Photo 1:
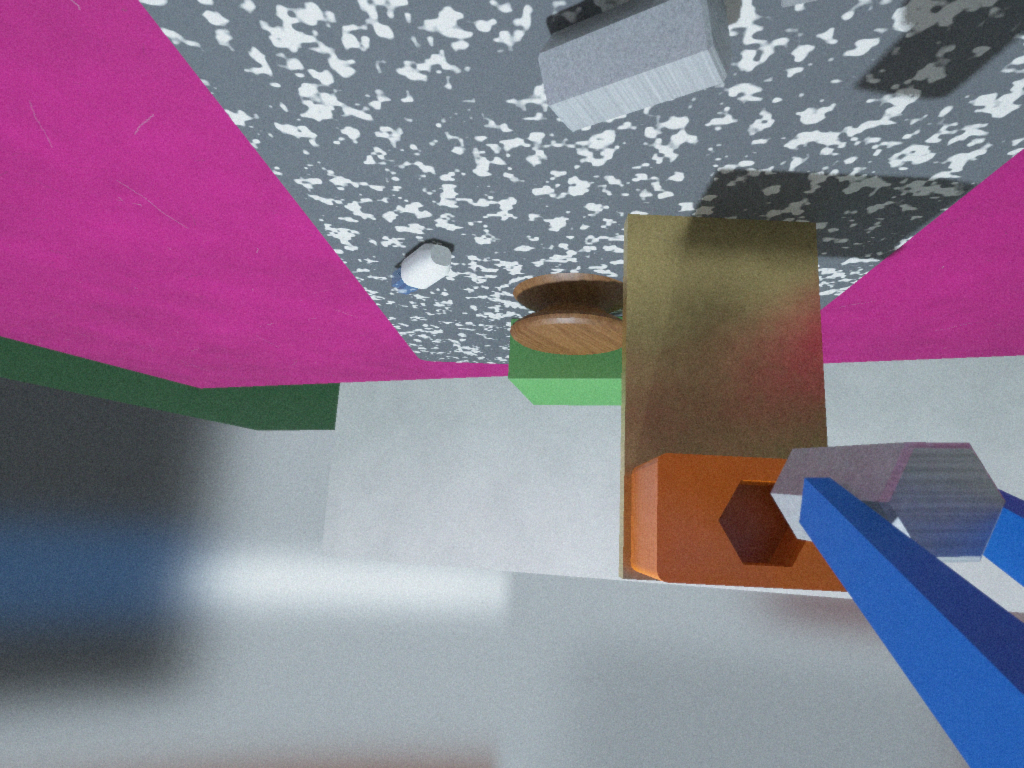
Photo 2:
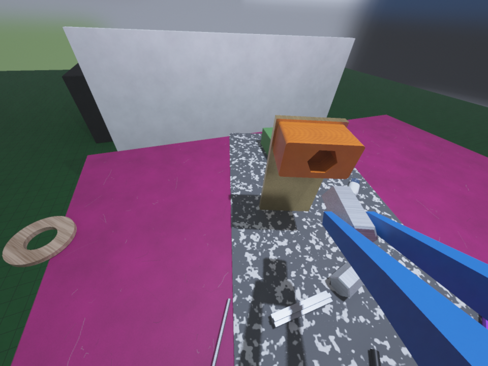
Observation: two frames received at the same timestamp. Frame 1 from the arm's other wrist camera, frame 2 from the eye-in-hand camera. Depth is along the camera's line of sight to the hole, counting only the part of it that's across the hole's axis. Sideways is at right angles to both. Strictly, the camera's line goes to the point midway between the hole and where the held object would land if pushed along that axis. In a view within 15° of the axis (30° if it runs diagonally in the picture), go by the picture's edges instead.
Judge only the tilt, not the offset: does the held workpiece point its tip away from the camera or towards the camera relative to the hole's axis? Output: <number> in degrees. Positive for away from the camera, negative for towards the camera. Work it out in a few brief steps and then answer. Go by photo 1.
Tip at [816, 493]
30 mm back along its center line: [908, 499]
If it were straight, that would be at [893, 485]
The difference has a component of 13.6 px away from the camera
At about 5.48 px/mm, that's 13.6 / 5.48 = 2.5 mm
Its back end leans asin(2.5 / 30) = 5° that way, so its tip points towards the camera
So: -5

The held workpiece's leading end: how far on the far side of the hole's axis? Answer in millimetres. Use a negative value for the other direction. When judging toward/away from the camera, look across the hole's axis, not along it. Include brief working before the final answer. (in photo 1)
Photo 1: tip at [816, 493], hole at [766, 522]
Photo 2: tip at [336, 195], hole at [322, 162]
Let g be the gap along the axis, d the offset away from photo 1's camera, and s the offset downward in photo 1
s ≈ -6.6 mm
In photo 1 it looks 11.3 mm out along the axis: 0.36 g + 0.93 d + 0.04 s = 11.3
In photo 2 it looks 27.3 mm out along the axis: 0.66 g - 0.42 d - 0.62 s = 27.3
Solving: g = 34.6 mm, d = -0.9 mm
So: -0.9

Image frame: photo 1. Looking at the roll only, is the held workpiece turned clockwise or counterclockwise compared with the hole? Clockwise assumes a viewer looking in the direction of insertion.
Counterclockwise

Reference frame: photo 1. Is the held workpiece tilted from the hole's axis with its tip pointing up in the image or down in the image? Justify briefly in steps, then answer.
Tip at [816, 493]
30 mm back along its center line: [908, 499]
If it were straight, that would be at [893, 485]
The difference has a component of 15.0 px down in the image
At about 5.68 px/mm, that's 15.0 / 5.68 = 2.6 mm
Its back end leans asin(2.6 / 30) = 5° that way, so its tip points up in the image
So: Up
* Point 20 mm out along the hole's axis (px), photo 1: [797, 522]
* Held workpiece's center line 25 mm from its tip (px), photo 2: [349, 220]
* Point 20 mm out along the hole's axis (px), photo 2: [330, 176]
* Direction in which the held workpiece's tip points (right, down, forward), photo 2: [0.09, -0.60, 0.80]
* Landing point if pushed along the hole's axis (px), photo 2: [321, 168]
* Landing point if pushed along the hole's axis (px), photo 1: [759, 498]
